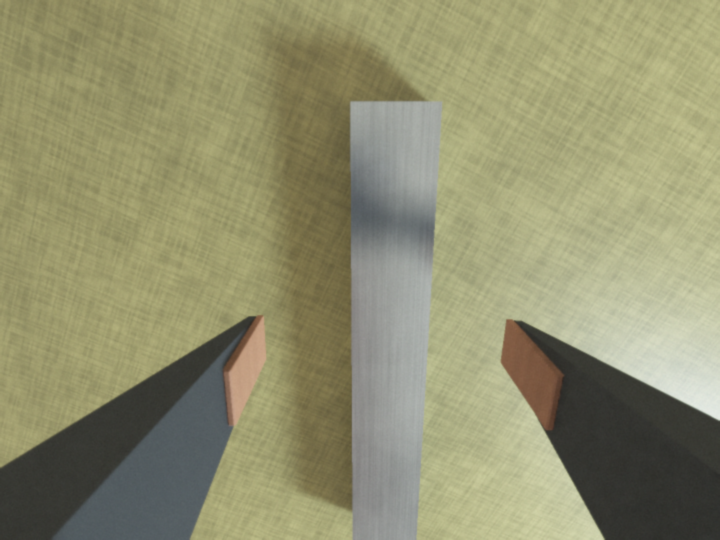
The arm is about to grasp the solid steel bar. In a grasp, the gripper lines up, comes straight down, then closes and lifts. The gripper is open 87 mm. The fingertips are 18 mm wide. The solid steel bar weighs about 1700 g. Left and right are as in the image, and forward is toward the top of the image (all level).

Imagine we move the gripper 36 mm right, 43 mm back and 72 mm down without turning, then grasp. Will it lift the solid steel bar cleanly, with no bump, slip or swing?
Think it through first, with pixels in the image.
Open fingertips: (362, 348) and (512, 350)
Their height above the table: 5 mm
Way in: a finger hits the solid steel bar at (361, 375).
Answer: No
